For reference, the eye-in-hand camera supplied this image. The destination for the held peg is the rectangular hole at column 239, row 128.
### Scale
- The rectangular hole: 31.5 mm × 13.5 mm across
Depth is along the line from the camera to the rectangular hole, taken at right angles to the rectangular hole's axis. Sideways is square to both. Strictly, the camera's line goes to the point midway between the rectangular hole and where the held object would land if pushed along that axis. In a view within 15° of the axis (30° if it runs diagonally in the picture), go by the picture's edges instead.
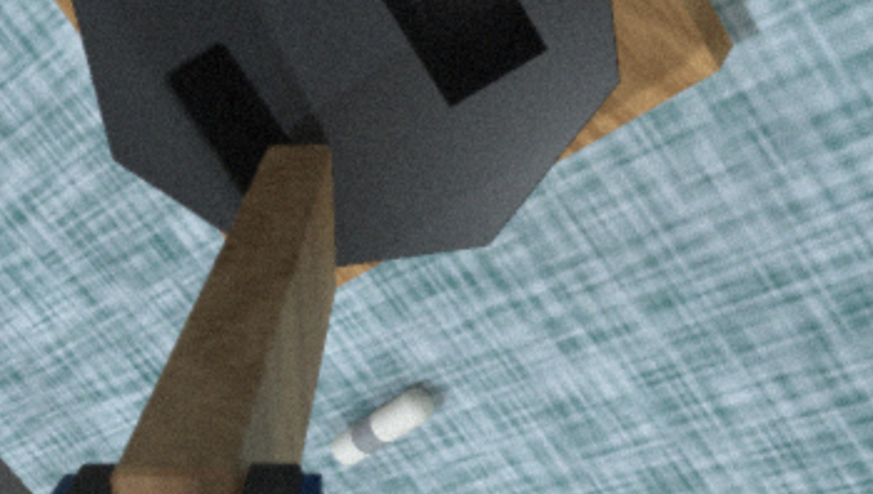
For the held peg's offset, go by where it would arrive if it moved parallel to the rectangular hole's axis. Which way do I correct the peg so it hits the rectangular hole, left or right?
left
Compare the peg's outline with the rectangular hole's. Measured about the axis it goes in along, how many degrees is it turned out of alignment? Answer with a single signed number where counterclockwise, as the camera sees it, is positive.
-31 degrees
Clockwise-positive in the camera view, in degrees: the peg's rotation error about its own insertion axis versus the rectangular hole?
31°
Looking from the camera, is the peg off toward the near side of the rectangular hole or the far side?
Far side
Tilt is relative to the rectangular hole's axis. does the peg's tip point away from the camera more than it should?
yes
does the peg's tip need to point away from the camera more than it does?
no
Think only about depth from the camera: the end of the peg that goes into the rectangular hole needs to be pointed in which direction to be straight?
Toward the camera
